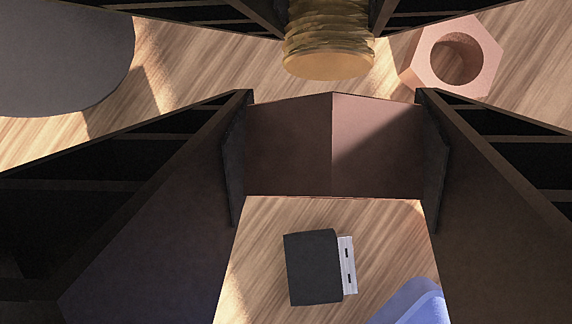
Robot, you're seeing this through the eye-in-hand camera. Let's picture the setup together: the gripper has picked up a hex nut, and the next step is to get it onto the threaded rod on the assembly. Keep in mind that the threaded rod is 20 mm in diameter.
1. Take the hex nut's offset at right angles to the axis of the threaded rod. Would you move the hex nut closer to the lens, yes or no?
No
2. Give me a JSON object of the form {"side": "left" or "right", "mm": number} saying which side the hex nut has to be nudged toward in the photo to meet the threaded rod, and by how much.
{"side": "left", "mm": 1.1}
